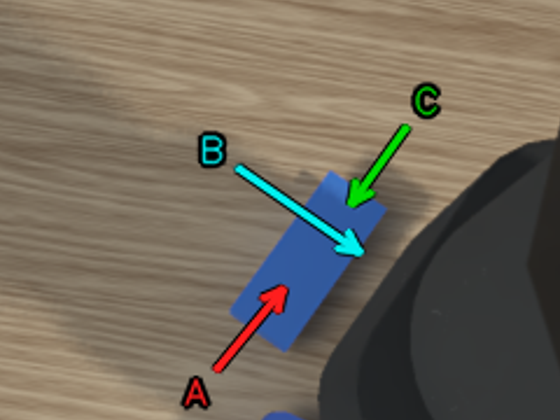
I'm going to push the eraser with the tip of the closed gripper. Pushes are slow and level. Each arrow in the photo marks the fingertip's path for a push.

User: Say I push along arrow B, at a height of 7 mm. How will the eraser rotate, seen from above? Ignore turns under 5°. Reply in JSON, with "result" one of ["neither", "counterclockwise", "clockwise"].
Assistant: {"result": "clockwise"}
